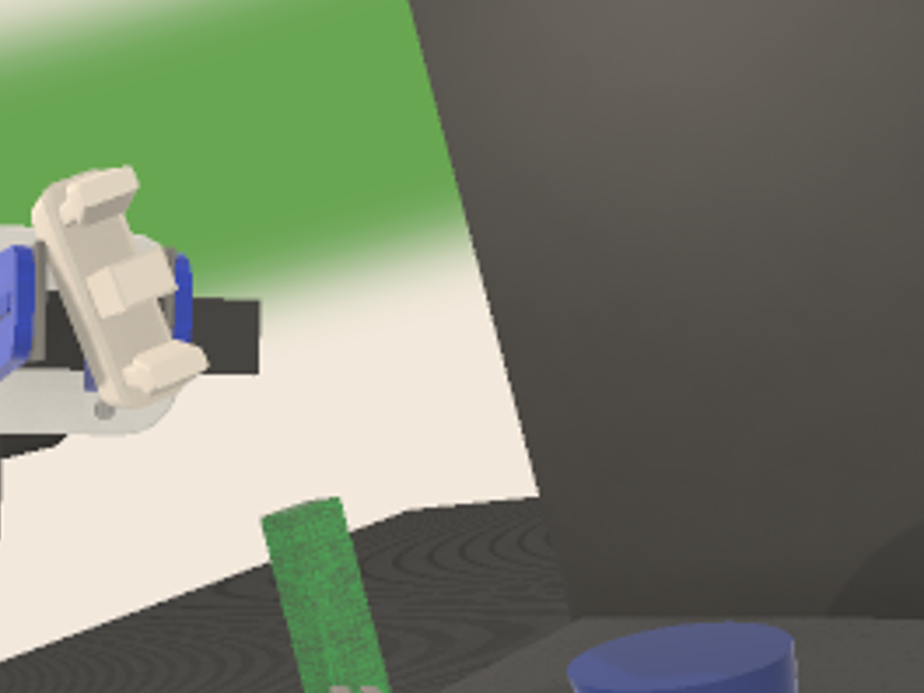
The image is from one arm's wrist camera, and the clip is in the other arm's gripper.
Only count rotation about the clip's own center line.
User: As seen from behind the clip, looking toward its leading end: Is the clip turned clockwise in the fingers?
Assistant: yes

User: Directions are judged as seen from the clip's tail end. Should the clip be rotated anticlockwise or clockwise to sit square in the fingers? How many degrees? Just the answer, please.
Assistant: 23° anticlockwise
